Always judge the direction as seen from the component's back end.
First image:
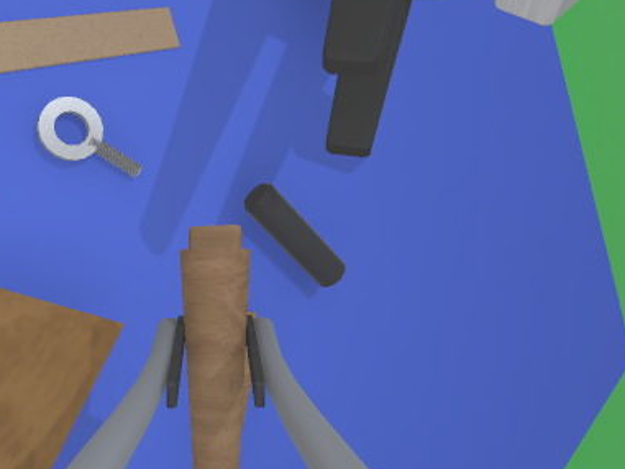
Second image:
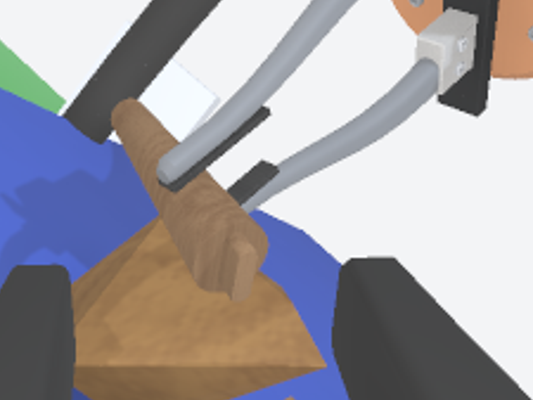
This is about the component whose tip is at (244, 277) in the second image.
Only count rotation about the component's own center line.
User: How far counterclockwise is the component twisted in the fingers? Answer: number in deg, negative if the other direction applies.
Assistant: +18
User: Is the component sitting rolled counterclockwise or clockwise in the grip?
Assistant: Counterclockwise
